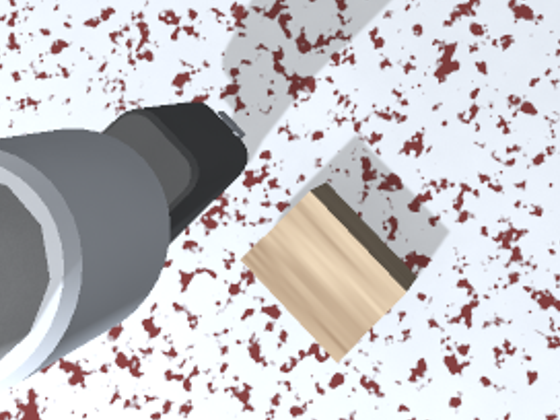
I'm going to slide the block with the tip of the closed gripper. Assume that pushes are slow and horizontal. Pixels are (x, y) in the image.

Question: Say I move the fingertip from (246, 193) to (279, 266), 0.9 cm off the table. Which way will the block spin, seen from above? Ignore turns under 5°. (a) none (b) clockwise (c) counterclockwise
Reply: c
